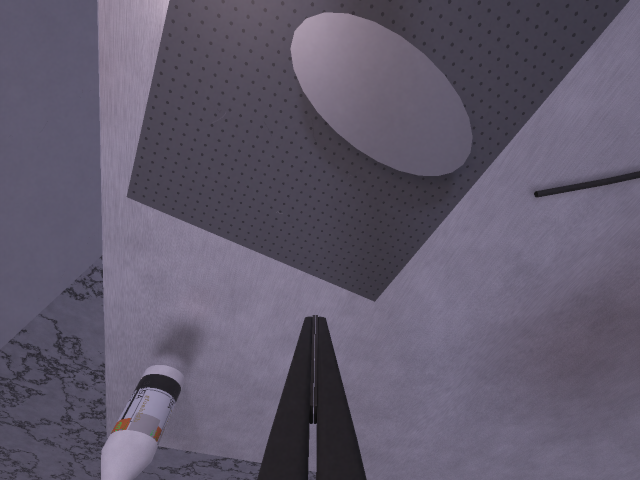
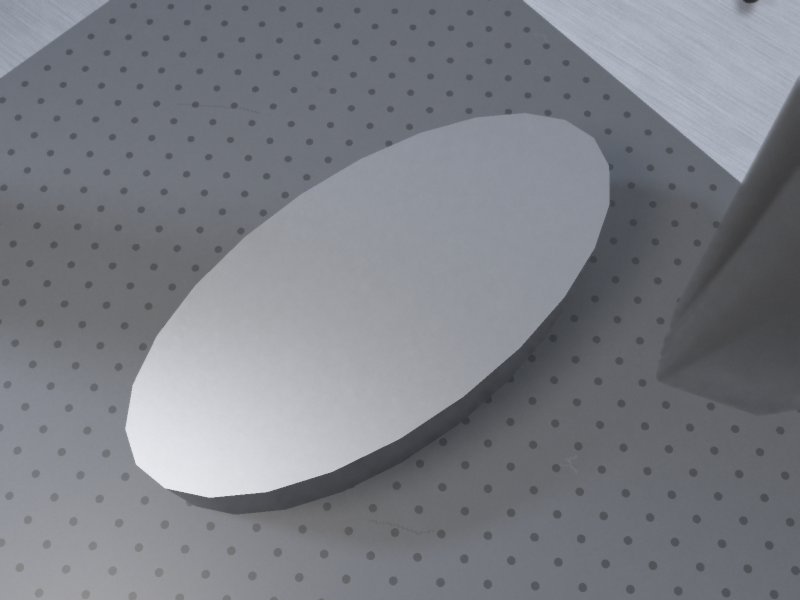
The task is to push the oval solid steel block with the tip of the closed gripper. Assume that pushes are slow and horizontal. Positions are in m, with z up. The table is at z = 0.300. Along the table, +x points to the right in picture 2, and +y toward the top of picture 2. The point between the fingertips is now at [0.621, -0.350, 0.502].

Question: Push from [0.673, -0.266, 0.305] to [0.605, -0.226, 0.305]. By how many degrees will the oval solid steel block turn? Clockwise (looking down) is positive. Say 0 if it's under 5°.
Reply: -30
